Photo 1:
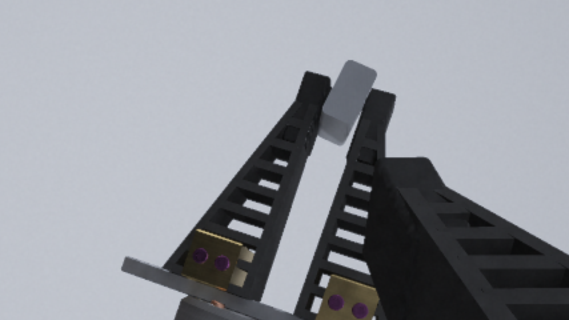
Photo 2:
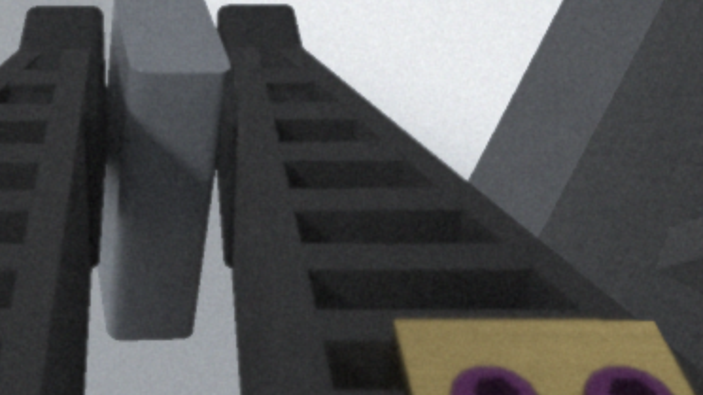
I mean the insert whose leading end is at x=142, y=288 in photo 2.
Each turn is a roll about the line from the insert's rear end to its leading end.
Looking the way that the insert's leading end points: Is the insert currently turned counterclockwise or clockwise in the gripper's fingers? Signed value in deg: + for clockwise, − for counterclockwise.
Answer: -8.0
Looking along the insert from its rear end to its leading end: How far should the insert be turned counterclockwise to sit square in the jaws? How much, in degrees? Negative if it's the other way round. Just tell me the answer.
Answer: -8.0
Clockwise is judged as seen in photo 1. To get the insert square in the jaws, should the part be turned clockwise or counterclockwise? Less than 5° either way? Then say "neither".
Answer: counterclockwise
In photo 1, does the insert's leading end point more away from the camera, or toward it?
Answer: toward
